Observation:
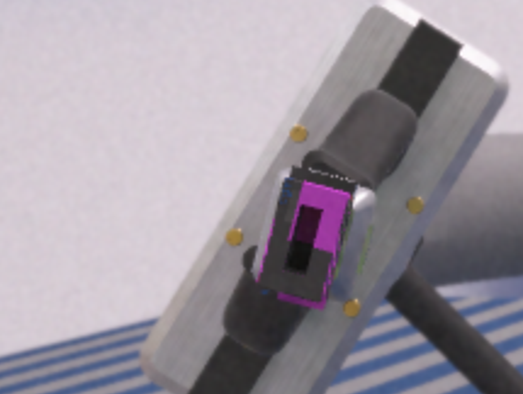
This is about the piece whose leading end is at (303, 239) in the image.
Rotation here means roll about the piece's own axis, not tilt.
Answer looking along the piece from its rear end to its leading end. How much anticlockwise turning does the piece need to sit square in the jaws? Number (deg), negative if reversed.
17
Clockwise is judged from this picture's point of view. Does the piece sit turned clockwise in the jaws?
No
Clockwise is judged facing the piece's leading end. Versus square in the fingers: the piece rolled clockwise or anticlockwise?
Anticlockwise
